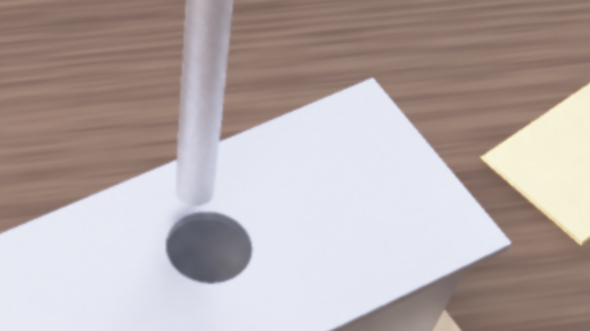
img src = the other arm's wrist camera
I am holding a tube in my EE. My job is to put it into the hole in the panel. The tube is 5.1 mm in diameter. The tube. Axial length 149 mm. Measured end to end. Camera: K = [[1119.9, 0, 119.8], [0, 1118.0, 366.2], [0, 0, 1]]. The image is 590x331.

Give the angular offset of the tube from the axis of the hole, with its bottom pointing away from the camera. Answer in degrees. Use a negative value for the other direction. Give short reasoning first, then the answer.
If it were straight, the tube would be seen about 37° from end-on
It's seen about 45° from end-on
Its tail end leans 45 - 37 = 8° away from the camera, so its bottom points towards the camera
Answer: -8

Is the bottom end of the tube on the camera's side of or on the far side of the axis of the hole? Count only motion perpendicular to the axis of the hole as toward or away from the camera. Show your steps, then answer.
Bottom at (194, 192), hole at (209, 246)
Gap along the axis ≈ 3.8 mm
Pushed straight in, it lands at (192, 209)
Its miss has a component of 34.5 px away from the camera
Scale that way ≈ 6.29 px/mm
Offset = 34.5 / 6.29 = 5.5 mm
Answer: Far side

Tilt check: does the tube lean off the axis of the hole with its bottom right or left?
Right
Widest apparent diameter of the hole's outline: 87 px
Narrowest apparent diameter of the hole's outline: 72 px
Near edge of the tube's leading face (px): (192, 205)
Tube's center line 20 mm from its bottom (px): (204, 65)
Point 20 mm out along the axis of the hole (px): (225, 146)
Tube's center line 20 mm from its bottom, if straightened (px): (208, 83)
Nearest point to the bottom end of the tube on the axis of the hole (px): (211, 229)
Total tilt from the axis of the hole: 8°
